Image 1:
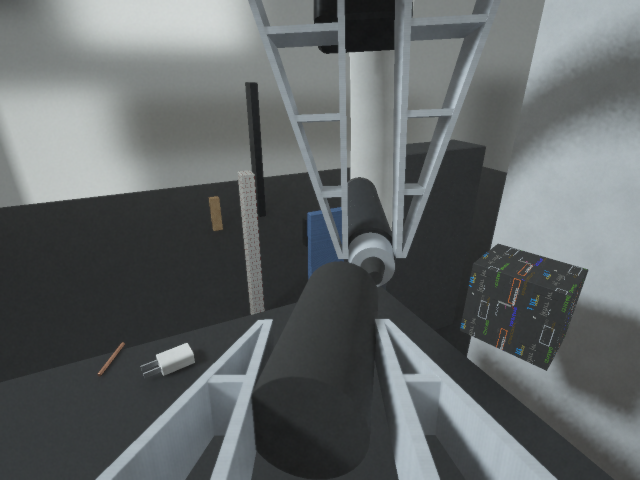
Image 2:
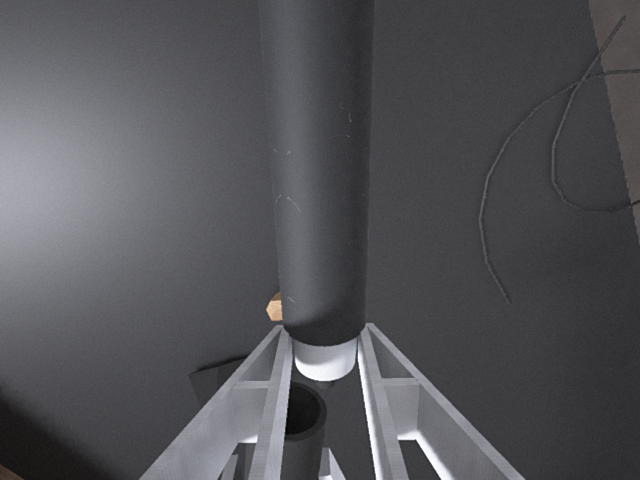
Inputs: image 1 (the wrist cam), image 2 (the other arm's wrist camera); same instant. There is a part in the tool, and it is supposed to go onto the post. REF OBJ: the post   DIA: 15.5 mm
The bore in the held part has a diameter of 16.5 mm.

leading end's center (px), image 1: (341, 294)
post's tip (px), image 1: (374, 278)
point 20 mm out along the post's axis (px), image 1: (381, 317)
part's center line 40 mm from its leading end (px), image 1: (313, 399)
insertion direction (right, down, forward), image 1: [0.05, -0.38, 0.92]
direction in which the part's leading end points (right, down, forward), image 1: [0.18, -0.31, 0.93]
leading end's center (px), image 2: (288, 407)
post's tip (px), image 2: (325, 381)
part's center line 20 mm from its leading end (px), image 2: (282, 466)
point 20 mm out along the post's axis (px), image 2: (327, 440)
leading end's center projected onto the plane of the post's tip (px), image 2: (286, 381)
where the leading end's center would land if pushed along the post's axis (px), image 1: (341, 279)
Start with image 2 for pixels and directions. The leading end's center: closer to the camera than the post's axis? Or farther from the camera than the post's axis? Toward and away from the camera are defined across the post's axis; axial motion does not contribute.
farther
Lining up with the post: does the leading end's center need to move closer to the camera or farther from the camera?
closer
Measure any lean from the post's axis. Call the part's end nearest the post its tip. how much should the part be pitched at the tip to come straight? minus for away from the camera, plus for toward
+4°
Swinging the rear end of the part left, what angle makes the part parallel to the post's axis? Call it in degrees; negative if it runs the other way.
-8
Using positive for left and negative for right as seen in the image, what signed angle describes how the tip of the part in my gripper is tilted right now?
-8°
